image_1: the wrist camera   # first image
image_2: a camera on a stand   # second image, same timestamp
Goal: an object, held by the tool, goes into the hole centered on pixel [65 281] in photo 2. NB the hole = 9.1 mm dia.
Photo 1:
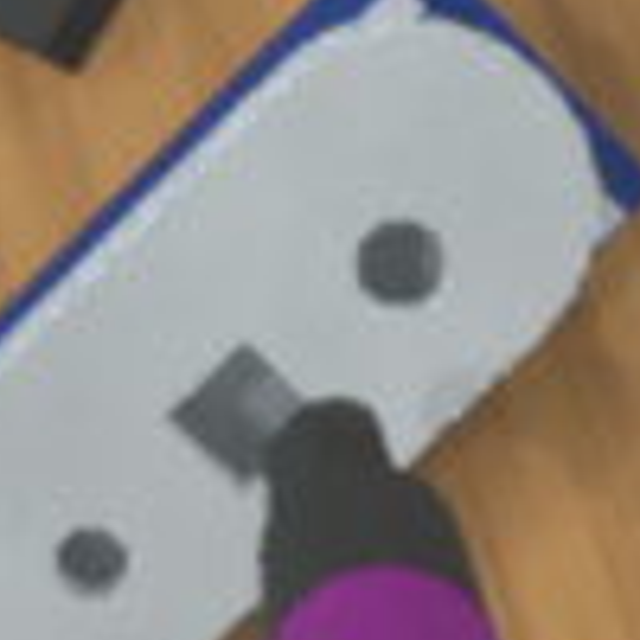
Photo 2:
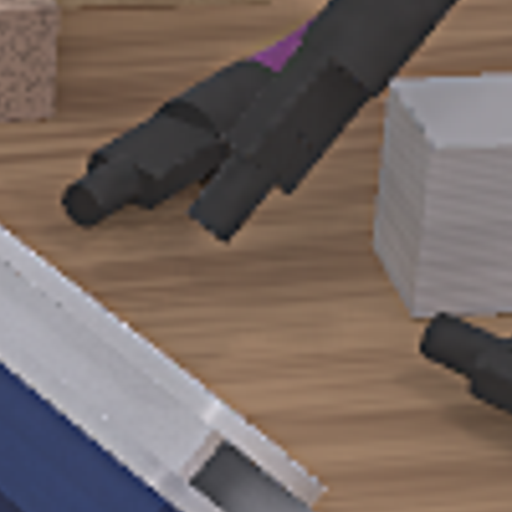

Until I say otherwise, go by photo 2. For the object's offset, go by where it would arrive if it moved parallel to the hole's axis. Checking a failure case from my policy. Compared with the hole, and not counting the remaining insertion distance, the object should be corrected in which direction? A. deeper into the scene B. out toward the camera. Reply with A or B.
A
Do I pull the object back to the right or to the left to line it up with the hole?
left
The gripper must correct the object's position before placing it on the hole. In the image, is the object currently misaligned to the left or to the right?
To the right
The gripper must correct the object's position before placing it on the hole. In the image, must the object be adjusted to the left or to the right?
To the left
